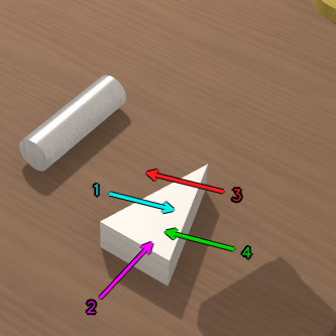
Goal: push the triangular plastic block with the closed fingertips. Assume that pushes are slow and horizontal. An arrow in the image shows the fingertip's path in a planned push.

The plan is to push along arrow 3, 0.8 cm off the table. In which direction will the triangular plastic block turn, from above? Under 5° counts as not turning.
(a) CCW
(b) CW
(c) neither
a
